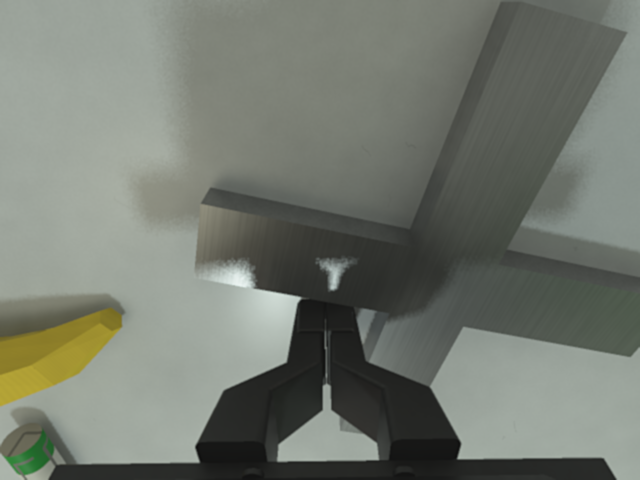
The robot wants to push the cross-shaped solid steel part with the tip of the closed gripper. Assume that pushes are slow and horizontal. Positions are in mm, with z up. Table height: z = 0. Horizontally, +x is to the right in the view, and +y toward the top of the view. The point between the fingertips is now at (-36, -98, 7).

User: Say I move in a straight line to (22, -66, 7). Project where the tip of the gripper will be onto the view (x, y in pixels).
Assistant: (507, 252)

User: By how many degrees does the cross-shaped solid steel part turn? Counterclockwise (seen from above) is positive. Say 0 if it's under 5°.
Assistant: 0

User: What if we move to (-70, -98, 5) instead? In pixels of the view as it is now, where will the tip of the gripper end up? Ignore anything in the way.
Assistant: (232, 323)

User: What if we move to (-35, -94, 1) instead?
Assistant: (329, 307)

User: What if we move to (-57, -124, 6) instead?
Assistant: (272, 375)
